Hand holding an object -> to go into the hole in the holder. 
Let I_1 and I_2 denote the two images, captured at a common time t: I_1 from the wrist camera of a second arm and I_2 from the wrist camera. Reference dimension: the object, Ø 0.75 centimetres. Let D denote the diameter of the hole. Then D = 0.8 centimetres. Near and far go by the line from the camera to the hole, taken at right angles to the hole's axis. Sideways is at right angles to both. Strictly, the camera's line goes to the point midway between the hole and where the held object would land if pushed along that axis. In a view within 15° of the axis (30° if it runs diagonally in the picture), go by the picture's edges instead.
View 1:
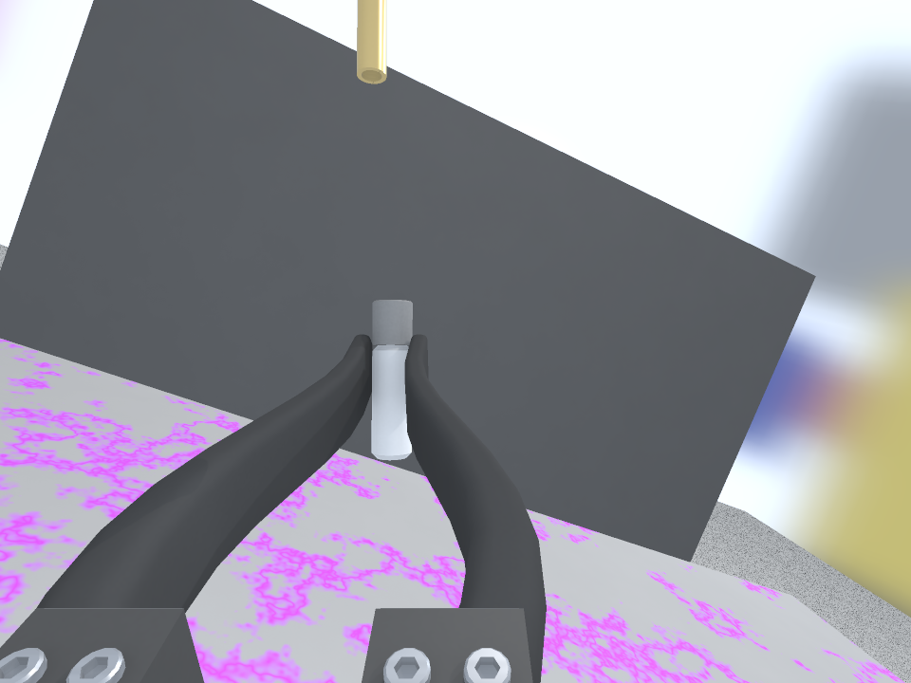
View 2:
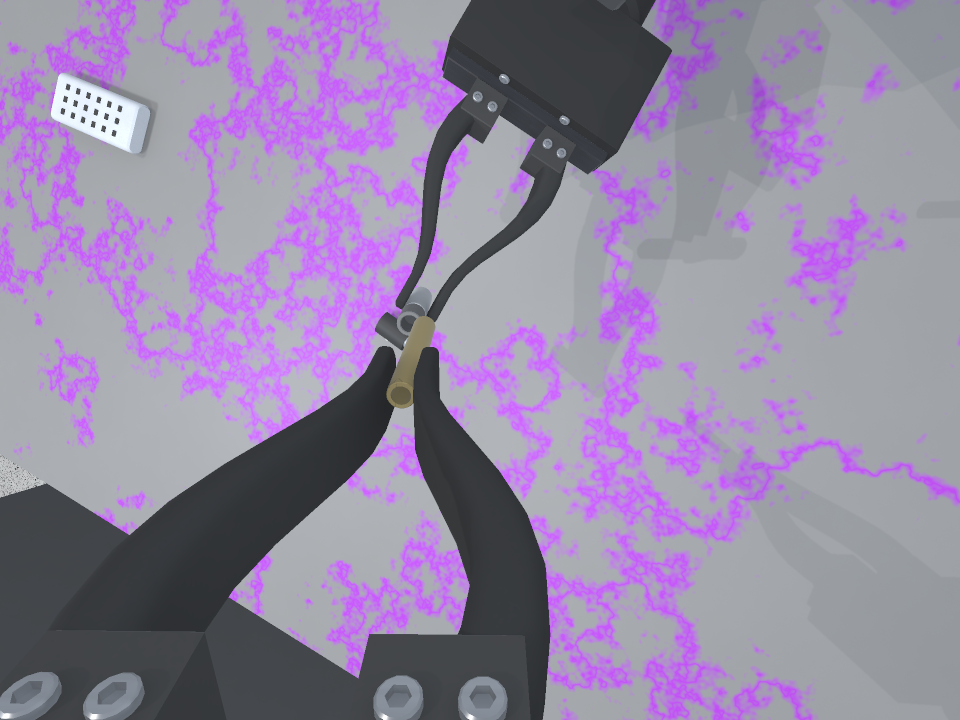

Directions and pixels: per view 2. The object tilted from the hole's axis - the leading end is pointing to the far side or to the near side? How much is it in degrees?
Near side, 0.4°
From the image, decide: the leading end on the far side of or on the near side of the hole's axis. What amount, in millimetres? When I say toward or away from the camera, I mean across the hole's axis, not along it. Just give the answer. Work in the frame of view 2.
Near side, 21.5 mm
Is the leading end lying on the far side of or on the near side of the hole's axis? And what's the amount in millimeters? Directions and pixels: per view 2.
Near side, 21.5 mm
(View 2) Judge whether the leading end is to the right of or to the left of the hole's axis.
Right
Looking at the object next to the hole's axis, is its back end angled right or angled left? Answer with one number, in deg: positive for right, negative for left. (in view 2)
+0.2
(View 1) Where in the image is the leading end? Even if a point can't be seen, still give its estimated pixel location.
[371, 75]
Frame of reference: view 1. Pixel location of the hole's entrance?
[392, 301]
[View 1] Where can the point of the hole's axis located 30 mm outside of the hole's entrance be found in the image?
[393, 200]
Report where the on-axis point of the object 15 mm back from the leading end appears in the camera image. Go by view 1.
[371, 18]
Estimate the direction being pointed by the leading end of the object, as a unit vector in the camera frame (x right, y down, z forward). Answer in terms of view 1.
[0.00, 1.00, -0.05]
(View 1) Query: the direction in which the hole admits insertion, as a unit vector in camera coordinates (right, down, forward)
[0.00, 1.00, -0.04]
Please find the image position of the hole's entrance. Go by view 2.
[409, 324]
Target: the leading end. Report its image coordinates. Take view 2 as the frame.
[424, 326]
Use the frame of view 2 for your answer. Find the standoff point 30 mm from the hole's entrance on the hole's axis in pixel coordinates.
[399, 348]
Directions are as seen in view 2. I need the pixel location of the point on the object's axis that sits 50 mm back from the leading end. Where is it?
[402, 391]
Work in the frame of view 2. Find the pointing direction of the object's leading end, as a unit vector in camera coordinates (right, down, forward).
[0.00, -0.38, 0.92]
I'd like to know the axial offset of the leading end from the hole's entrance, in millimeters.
55.1 mm
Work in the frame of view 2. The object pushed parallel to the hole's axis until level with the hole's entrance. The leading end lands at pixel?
[438, 285]
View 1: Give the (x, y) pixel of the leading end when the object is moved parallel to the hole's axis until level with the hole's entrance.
[370, 291]
